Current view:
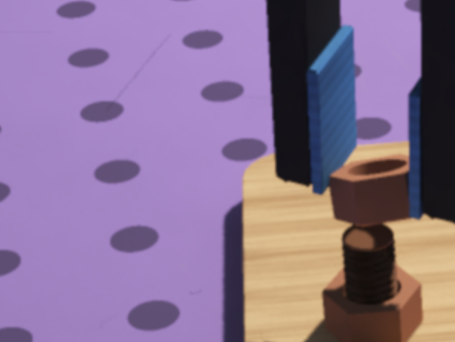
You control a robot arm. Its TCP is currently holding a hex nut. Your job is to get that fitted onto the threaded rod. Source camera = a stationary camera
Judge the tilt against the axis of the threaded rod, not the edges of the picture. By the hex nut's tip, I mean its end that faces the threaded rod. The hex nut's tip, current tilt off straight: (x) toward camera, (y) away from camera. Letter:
x

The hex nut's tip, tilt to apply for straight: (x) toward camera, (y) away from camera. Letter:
y

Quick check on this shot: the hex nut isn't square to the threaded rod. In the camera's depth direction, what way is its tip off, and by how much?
Toward the camera, 18°

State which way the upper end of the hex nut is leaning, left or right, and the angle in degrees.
Left, 5 degrees

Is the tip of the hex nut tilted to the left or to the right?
The tip is tilted to the right.

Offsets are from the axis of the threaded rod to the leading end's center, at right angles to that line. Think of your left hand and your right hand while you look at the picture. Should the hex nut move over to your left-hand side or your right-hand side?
It should move over to the left-hand side.

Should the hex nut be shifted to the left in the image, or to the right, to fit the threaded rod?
It should be shifted to the left.

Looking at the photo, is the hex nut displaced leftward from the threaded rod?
No
